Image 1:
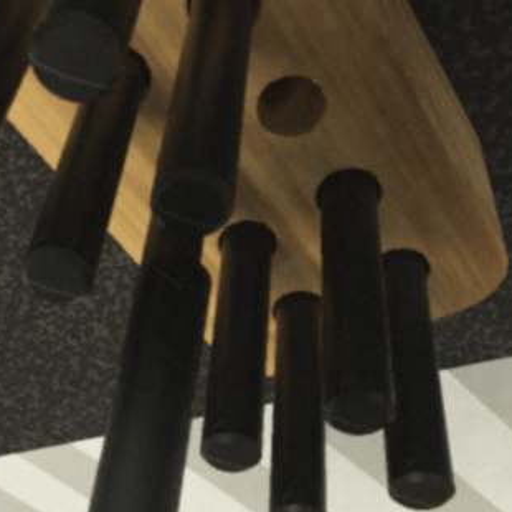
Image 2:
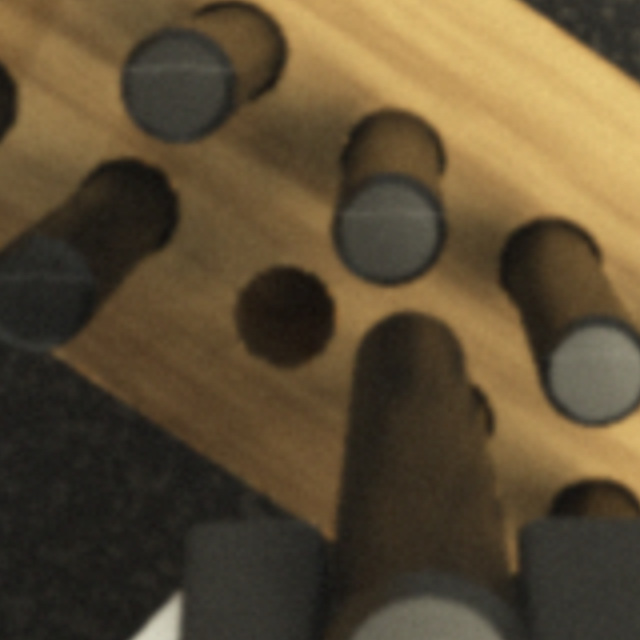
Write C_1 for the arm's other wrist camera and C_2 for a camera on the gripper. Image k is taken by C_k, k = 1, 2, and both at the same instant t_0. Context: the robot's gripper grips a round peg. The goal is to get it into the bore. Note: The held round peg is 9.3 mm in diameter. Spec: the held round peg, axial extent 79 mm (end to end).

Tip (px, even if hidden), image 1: x=176, y=276
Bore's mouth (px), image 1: x=290, y=107
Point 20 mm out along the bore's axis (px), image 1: x=288, y=179
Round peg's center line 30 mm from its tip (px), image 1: x=141, y=465
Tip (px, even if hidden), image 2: x=409, y=364
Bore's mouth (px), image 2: x=285, y=316
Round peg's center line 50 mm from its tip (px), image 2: x=417, y=514
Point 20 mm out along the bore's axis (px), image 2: x=272, y=356
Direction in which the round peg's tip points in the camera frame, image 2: [-0.01, -0.07, 1.00]
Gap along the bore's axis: 43.3 mm
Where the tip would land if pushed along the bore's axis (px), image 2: x=409, y=276
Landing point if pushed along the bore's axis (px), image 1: x=204, y=104
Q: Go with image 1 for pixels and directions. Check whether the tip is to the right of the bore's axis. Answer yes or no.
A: No
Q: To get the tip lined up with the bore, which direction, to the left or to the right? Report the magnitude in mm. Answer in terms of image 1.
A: Right, 13.7 mm
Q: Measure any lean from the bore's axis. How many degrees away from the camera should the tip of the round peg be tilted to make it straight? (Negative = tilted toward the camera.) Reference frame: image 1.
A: 2.1°
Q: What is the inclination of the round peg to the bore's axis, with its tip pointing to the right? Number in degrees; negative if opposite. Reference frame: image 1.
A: 1.2
